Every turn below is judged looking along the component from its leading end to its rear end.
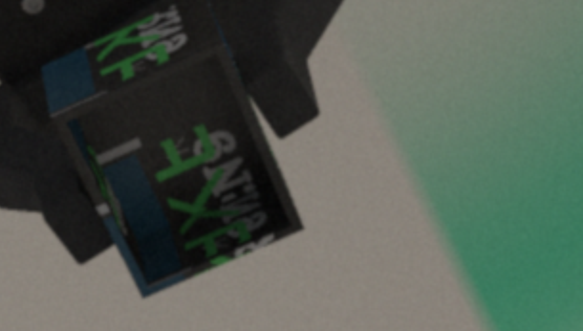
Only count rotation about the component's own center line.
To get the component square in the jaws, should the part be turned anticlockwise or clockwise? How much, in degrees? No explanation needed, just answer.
Anticlockwise, 9.7°

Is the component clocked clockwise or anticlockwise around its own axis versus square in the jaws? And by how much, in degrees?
Clockwise, 9.7°
